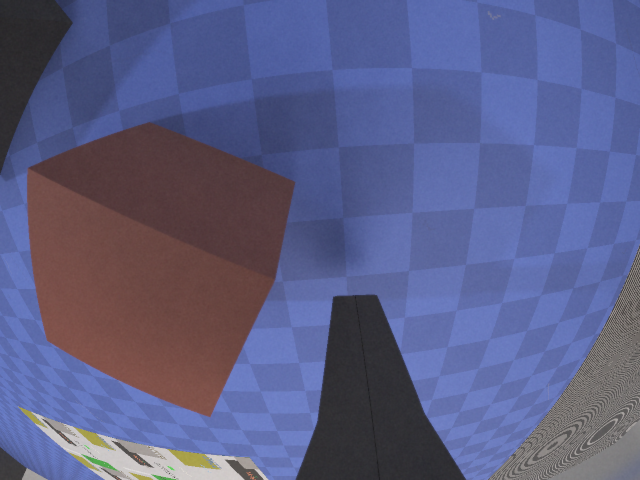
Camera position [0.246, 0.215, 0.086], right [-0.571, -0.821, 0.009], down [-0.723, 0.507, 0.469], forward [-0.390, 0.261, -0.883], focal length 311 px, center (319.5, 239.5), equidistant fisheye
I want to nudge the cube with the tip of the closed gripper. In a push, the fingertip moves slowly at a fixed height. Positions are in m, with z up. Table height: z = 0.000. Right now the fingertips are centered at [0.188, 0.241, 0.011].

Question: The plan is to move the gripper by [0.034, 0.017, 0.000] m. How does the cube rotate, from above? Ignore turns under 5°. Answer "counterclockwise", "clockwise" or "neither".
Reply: neither

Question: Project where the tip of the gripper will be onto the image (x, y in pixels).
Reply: [240, 253]

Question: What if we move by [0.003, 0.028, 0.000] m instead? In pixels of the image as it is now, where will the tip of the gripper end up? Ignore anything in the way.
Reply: [278, 332]

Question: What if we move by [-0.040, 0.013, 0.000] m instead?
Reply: [377, 377]

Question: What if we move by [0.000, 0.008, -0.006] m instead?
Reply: [332, 301]

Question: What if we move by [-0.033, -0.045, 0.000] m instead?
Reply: [503, 297]
